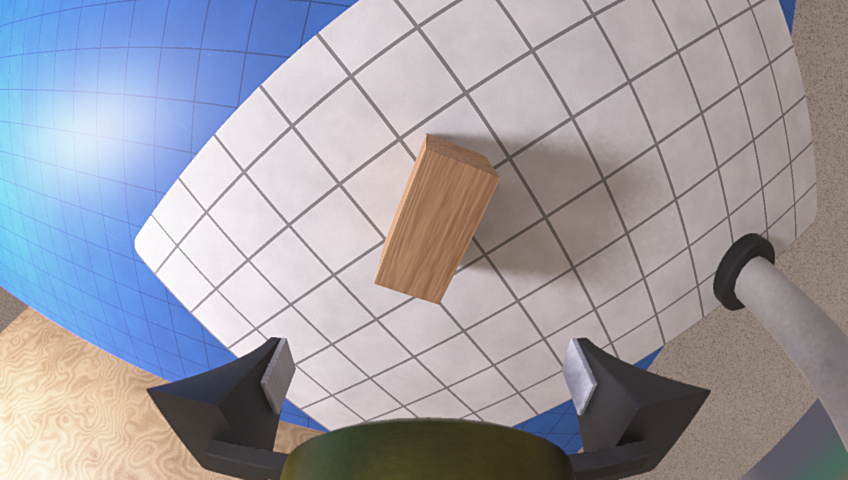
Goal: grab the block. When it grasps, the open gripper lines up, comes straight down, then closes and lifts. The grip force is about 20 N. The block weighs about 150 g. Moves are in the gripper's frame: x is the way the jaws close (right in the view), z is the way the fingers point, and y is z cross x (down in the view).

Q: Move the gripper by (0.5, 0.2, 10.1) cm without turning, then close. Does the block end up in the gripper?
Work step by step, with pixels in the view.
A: Open fingertips: (352, 239) and (519, 240)
Their height above the table: 6.3 cm
Way in: clear.
Between the pads: nothing. They close 0.5 cm short of it.
Answer: No
